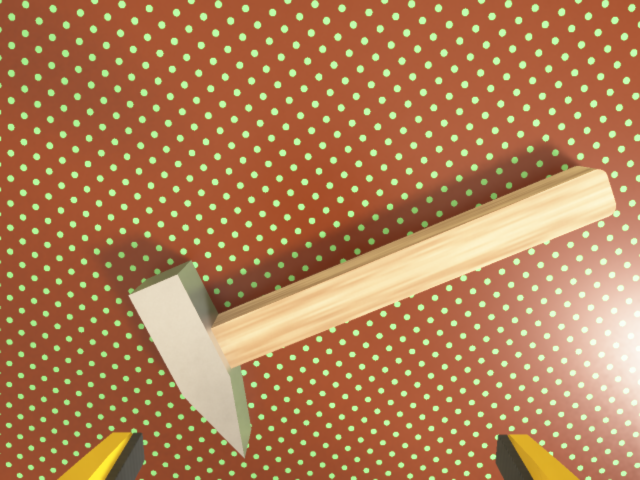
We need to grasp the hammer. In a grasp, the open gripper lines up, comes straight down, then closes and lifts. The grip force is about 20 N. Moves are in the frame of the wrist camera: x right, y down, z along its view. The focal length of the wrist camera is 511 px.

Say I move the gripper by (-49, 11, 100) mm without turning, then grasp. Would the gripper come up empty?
Yes.
